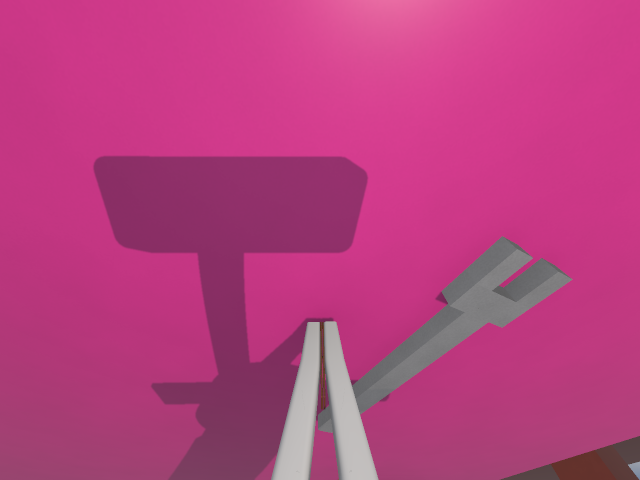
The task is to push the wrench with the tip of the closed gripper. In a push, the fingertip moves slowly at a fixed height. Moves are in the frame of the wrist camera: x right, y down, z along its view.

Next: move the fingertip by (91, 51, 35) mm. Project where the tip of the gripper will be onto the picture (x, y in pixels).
(471, 392)

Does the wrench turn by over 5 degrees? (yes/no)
yes

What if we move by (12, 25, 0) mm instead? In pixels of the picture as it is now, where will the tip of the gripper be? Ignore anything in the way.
(348, 381)

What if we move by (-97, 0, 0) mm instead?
(111, 328)

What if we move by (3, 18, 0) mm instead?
(329, 366)

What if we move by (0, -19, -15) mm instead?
(322, 293)
